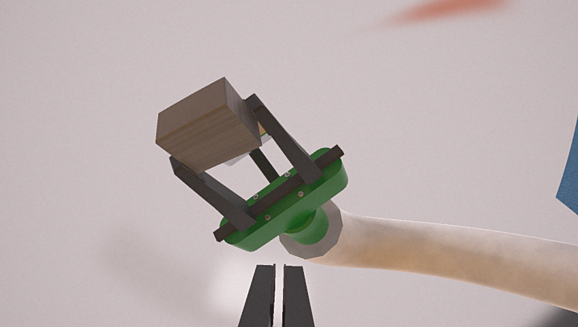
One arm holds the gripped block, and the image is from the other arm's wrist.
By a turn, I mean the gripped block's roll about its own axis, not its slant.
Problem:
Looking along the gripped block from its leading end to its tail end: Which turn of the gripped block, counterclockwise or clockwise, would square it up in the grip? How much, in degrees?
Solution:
counterclockwise, 17°

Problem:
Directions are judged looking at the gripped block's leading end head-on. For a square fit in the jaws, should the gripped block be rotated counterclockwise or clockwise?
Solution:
counterclockwise

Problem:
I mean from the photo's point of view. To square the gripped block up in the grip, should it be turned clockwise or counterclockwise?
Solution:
counterclockwise
